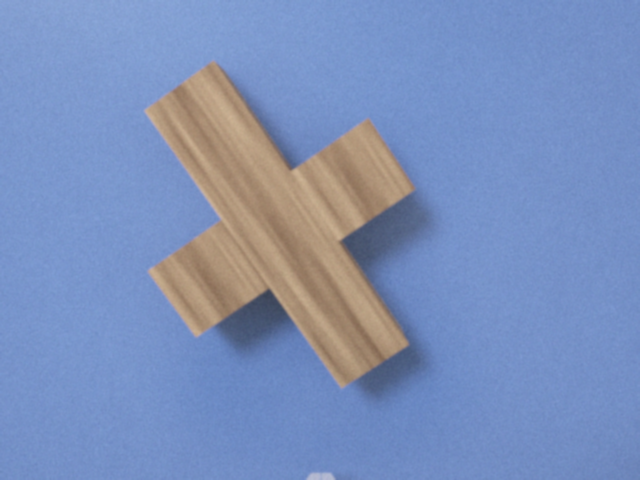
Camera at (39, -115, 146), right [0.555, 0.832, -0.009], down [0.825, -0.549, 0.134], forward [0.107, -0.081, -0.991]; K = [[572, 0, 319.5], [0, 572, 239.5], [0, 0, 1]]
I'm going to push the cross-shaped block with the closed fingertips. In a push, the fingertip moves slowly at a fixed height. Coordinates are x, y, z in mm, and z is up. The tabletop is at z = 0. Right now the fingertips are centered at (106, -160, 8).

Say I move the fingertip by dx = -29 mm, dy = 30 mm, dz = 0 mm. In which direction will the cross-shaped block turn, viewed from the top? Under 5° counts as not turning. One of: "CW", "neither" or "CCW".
CCW
